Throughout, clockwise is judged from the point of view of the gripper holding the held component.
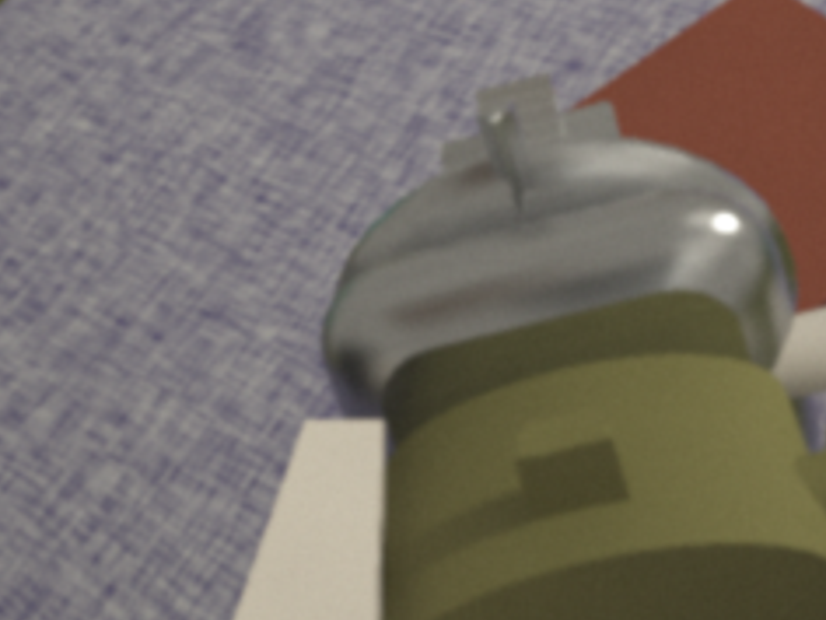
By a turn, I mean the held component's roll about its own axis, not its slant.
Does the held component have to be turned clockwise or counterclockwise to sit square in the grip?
Clockwise
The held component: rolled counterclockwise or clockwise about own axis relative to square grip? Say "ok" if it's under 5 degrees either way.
Counterclockwise
